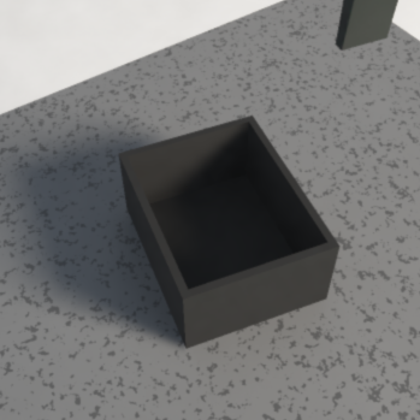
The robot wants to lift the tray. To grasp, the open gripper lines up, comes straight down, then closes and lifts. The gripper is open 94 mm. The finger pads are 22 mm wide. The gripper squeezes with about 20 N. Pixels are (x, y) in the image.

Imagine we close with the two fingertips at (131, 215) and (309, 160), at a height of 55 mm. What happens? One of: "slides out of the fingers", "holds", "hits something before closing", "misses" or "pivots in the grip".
misses
